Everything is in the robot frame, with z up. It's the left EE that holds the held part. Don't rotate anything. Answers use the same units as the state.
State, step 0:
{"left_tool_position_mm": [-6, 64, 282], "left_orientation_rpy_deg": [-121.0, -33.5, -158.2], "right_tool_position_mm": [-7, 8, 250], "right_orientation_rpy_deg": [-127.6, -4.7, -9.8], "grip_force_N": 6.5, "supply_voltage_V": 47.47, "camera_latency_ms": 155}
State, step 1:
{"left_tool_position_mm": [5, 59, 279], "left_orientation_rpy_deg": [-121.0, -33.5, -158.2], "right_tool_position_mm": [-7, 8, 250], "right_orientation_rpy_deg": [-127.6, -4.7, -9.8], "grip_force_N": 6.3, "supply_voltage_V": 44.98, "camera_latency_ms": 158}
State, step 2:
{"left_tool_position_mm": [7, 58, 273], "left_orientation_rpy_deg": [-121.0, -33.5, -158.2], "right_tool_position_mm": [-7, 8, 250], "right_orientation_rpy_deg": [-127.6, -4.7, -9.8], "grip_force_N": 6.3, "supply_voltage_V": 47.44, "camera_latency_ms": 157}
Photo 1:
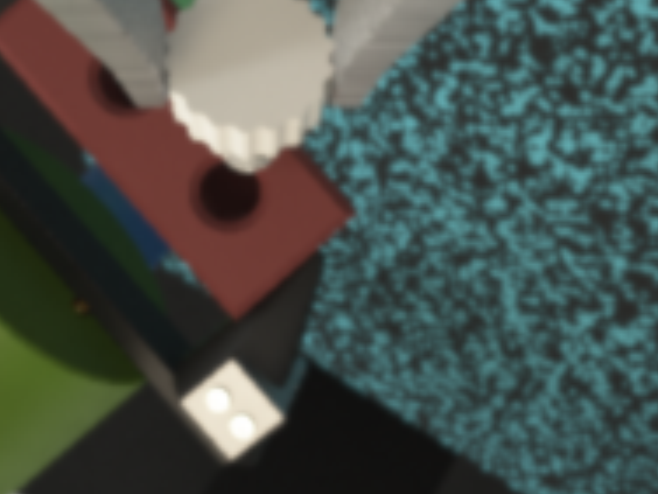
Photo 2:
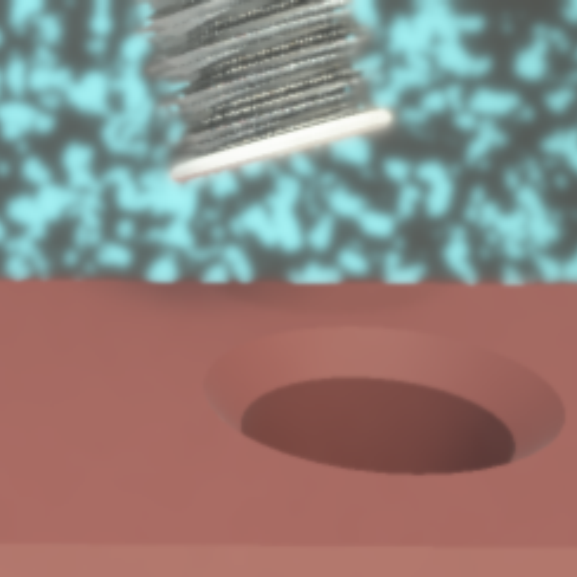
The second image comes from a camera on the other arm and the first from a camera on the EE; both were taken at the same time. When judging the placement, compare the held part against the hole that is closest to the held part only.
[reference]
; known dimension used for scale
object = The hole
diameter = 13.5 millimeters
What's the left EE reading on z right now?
273 mm

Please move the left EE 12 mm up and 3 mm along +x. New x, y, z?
[10, 58, 285]

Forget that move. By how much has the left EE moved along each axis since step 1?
[2, -1, -6]
